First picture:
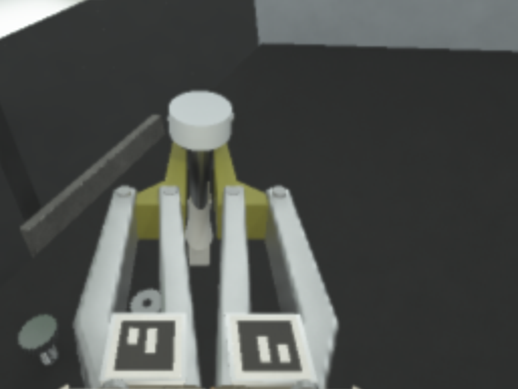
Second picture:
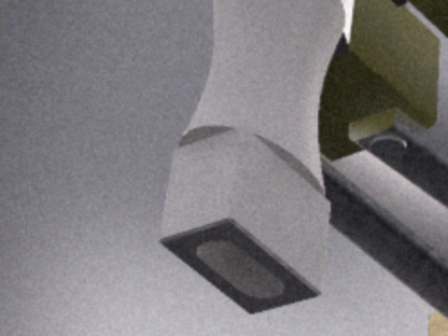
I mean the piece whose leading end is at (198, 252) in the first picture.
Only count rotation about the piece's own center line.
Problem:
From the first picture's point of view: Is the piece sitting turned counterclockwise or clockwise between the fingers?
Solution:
Counterclockwise

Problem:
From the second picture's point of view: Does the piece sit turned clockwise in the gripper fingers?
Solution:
Yes
